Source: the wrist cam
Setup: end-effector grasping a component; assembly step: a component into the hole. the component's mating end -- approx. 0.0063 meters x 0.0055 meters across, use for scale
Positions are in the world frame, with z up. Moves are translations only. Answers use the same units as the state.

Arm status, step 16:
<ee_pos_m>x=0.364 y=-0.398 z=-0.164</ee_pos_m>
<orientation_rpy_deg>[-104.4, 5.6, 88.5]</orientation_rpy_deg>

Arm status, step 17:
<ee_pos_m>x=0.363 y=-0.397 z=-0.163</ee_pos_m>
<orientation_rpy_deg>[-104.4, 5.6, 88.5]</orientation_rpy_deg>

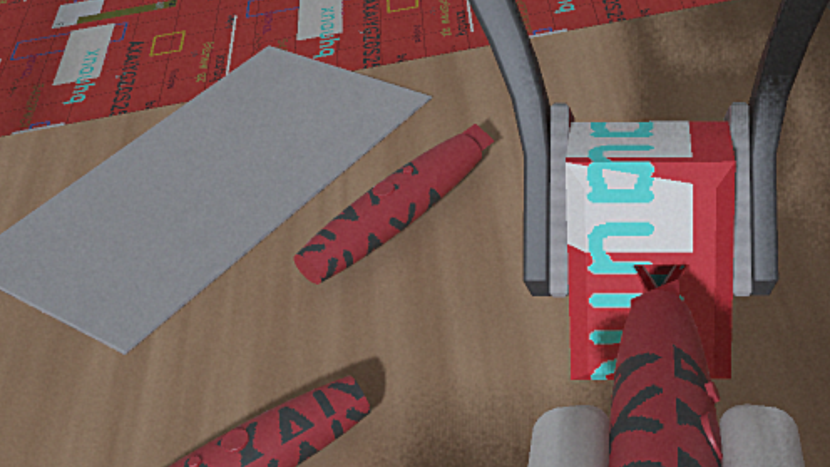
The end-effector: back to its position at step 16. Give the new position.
x=0.364 y=-0.398 z=-0.164
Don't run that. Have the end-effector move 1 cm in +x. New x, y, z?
x=0.373 y=-0.397 z=-0.163
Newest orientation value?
[-104.4, 5.6, 88.5]
